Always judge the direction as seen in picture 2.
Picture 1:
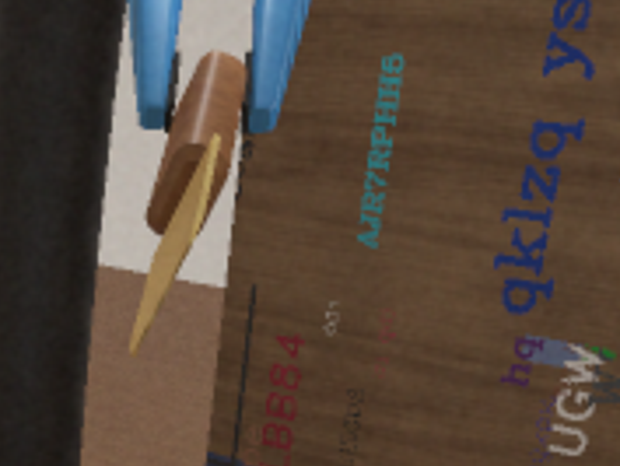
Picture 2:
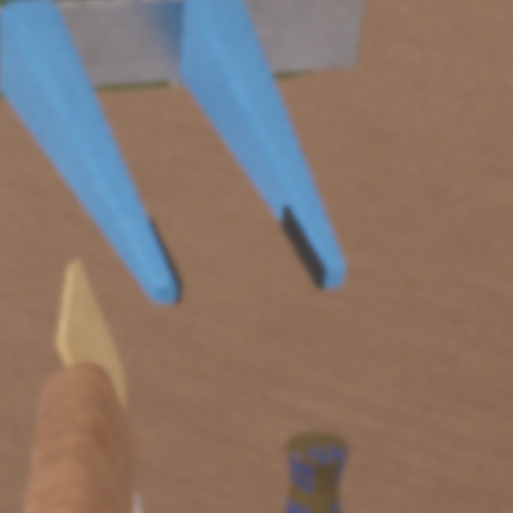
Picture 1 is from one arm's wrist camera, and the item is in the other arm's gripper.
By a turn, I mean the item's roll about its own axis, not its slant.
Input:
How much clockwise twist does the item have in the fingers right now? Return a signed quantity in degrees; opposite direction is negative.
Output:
-21.8

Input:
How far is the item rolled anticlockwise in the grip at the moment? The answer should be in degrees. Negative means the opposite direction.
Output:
21.8
